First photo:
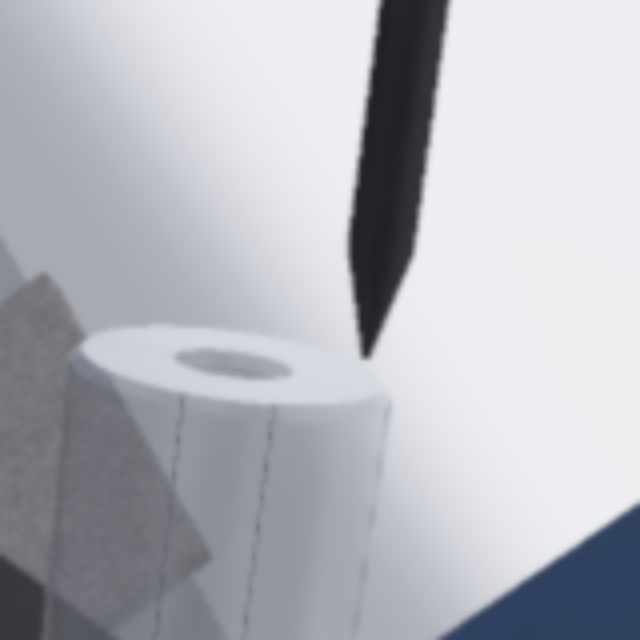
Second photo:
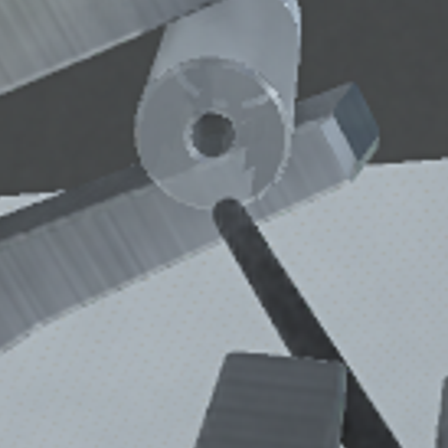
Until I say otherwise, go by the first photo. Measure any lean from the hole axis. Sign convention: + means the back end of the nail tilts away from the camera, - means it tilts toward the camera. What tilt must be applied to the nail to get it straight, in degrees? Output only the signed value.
-12
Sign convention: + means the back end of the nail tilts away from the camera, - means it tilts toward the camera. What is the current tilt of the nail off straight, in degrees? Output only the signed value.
+12
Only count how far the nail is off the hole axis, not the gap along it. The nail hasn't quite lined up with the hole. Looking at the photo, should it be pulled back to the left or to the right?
It should be pulled back to the left.
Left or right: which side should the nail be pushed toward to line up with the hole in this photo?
left
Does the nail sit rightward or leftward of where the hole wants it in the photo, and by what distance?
Rightward, 4.1 mm
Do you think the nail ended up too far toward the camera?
Yes
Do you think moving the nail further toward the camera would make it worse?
Yes
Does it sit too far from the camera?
No.
